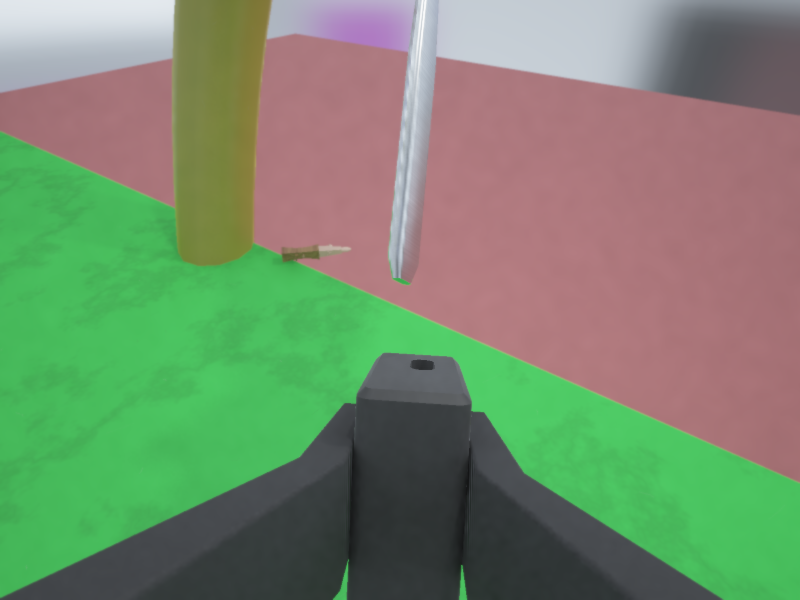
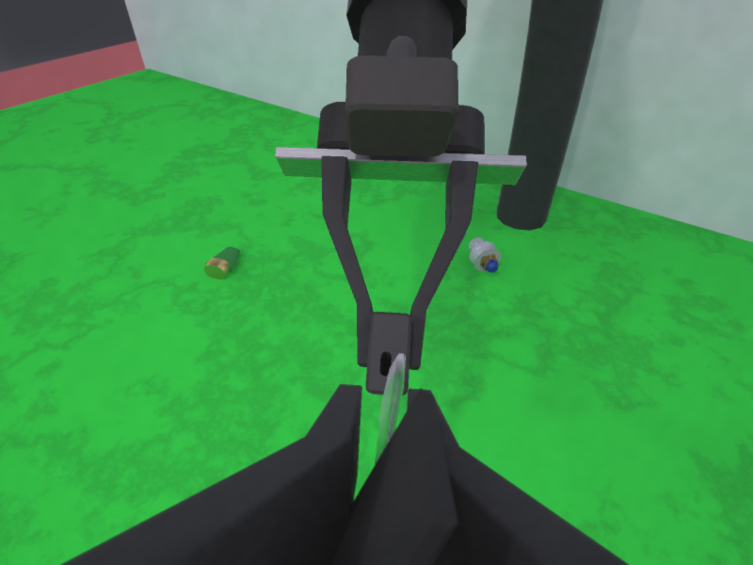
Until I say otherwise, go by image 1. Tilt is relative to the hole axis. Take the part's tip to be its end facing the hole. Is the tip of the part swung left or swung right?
It's swung left.
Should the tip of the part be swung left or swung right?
It should be swung right.
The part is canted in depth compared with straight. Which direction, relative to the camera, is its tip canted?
Toward the camera
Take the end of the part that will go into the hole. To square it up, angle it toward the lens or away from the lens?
Away from the lens
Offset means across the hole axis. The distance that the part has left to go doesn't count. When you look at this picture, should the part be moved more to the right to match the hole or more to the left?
right
